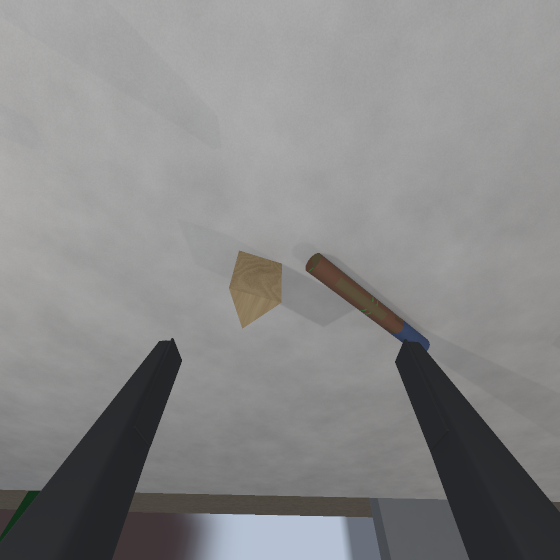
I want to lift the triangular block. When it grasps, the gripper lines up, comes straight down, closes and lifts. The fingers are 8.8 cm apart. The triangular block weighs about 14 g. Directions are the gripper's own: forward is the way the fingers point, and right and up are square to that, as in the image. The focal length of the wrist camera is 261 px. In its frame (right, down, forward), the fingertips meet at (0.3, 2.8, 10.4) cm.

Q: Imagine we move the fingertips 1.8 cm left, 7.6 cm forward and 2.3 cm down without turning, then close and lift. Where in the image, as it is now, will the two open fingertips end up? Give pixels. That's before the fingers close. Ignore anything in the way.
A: (196, 280) and (324, 280)

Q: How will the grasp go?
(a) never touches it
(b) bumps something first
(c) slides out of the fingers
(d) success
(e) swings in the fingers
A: d

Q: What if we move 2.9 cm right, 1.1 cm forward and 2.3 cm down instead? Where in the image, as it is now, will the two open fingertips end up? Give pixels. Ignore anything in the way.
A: (257, 360) and (439, 362)

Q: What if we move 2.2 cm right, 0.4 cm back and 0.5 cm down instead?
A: (233, 367) and (456, 368)
